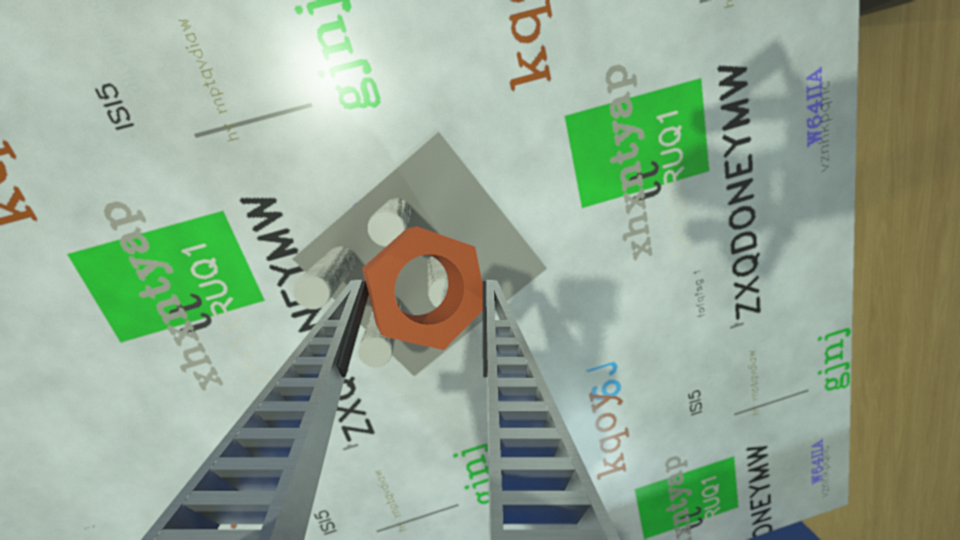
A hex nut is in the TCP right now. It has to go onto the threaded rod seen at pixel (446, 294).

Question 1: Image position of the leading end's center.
(418, 284)

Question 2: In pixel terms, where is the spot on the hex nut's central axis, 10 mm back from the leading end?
(425, 287)

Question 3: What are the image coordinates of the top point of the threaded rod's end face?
(445, 278)

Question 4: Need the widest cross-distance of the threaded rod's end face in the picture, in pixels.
32

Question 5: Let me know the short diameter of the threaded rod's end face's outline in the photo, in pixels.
30

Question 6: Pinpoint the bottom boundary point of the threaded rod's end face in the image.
(446, 309)

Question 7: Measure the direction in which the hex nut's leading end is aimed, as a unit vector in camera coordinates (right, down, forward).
[-0.36, -0.06, 0.93]

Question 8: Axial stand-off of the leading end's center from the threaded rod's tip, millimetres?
85 mm

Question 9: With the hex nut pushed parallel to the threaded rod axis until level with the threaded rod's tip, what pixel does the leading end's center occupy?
(422, 237)

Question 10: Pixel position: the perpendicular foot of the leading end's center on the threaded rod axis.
(456, 370)

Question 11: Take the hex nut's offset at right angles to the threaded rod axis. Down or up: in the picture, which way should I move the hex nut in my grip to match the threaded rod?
down

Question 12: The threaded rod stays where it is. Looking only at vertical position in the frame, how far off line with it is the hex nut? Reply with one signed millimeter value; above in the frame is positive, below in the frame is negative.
+33 mm

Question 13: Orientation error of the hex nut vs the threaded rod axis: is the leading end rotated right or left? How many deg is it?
14 degrees left

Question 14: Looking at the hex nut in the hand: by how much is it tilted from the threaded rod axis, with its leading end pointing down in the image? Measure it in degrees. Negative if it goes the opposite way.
11

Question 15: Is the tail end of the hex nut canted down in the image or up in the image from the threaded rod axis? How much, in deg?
11 degrees up

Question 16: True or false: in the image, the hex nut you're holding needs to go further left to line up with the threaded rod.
False

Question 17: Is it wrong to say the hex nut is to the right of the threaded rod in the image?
Yes
